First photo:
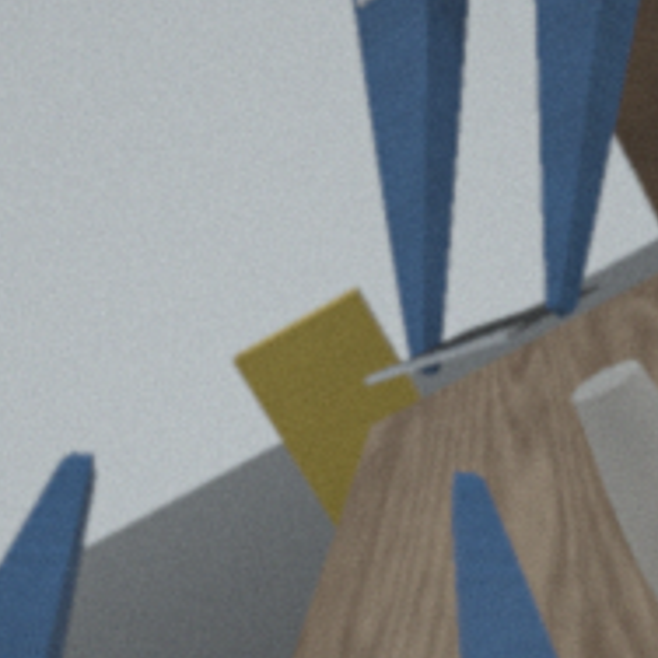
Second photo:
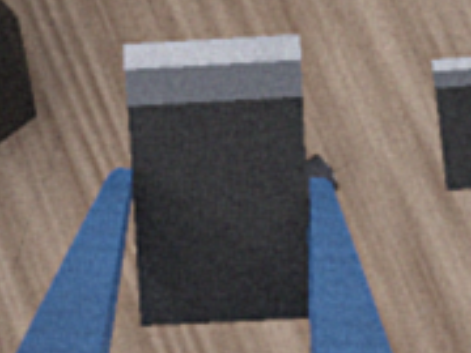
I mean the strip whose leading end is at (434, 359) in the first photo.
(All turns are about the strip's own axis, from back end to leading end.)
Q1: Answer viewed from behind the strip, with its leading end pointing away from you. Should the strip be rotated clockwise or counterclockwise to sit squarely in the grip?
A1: Clockwise

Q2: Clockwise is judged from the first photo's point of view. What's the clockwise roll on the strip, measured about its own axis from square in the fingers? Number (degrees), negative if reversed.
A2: +6
